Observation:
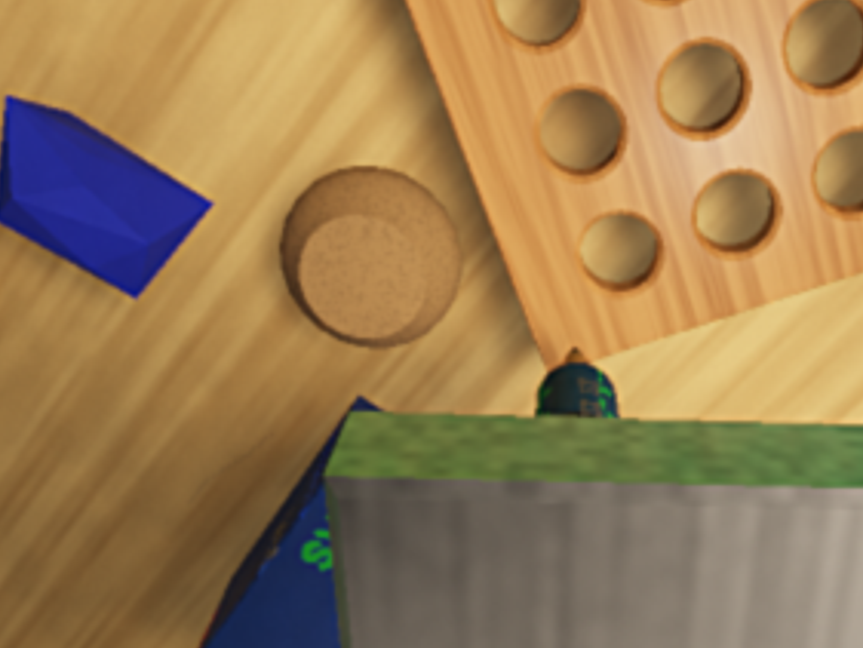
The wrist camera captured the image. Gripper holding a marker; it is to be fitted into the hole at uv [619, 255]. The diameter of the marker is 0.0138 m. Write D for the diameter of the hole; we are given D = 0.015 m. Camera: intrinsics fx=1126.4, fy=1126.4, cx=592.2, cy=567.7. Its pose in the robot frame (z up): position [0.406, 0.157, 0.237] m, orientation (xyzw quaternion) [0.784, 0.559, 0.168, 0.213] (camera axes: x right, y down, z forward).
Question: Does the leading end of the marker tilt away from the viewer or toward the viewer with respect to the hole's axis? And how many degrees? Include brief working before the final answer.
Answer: Leading end at [574, 350]
30 mm back along its center line: [576, 409]
If it were straight, that would be at [576, 414]
The difference has a component of 5.0 px toward the viewer
At about 5.58 px/mm, that's 5.0 / 5.58 = 0.9 mm
Its tail end leans asin(0.9 / 30) = 2° that way, so its leading end points away from the viewer
Final answer: away, 2 degrees
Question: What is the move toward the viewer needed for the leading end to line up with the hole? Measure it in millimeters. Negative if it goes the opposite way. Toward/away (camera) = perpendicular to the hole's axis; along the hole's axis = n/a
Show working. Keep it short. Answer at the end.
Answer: Leading end at [574, 350], hole at [619, 255]
Gap along the axis ≈ 11.2 mm
Pushed straight in, it lands at [574, 330]
Its miss has a component of 69.9 px away from the viewer
Scale that way ≈ 5.05 px/mm
Offset = 69.9 / 5.05 = 13.8 mm
Final answer: 13.8
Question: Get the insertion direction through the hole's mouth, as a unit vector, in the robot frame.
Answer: [0.00, 0.00, -1.00]
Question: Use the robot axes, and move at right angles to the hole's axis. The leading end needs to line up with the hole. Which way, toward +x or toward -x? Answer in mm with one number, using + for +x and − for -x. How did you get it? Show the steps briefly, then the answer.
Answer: Move to the right ≈ 10.2 mm, along [0.23, 0.97, 0.00]
Move away from the viewer ≈ -13.9 mm, along [0.97, -0.23, 0.00]
x: 10.2 × 0.23 + -13.9 × 0.97 = -11.1 mm
Final answer: -11.1
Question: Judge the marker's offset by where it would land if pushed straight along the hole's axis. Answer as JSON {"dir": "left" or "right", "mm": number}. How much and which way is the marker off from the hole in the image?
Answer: {"dir": "left", "mm": 10.2}
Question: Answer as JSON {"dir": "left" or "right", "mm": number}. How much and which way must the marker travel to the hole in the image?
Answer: {"dir": "right", "mm": 10.2}
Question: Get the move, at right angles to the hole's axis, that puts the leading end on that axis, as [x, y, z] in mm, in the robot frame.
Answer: [-11.1, 13.1, 0.0]
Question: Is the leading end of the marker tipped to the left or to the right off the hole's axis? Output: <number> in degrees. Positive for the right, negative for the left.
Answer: 0
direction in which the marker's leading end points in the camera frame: [-0.03, -0.50, 0.87]
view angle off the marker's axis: 19 degrees
